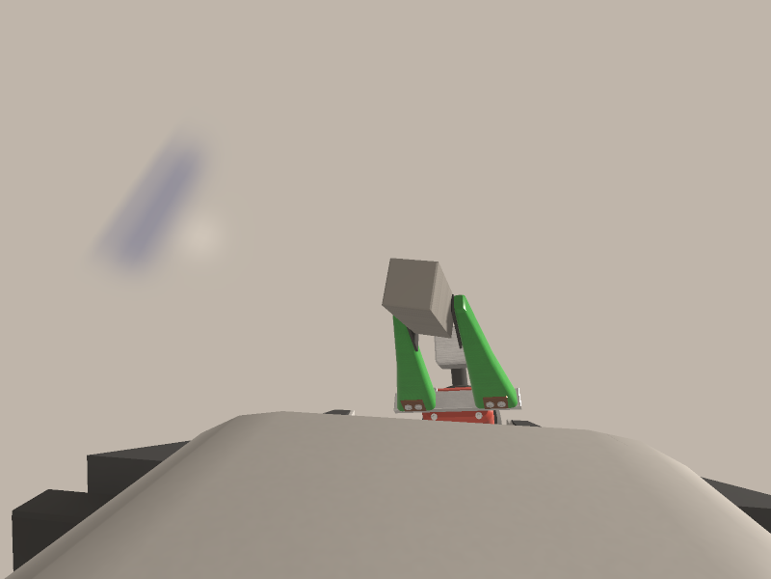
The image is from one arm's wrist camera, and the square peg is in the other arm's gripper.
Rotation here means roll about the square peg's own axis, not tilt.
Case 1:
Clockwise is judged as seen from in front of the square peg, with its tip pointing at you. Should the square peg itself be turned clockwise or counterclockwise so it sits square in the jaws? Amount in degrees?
12 degrees counterclockwise
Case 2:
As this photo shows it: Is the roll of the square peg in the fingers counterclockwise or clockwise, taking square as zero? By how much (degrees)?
12 degrees clockwise
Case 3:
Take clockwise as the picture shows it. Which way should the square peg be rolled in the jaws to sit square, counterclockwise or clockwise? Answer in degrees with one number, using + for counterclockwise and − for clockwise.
12
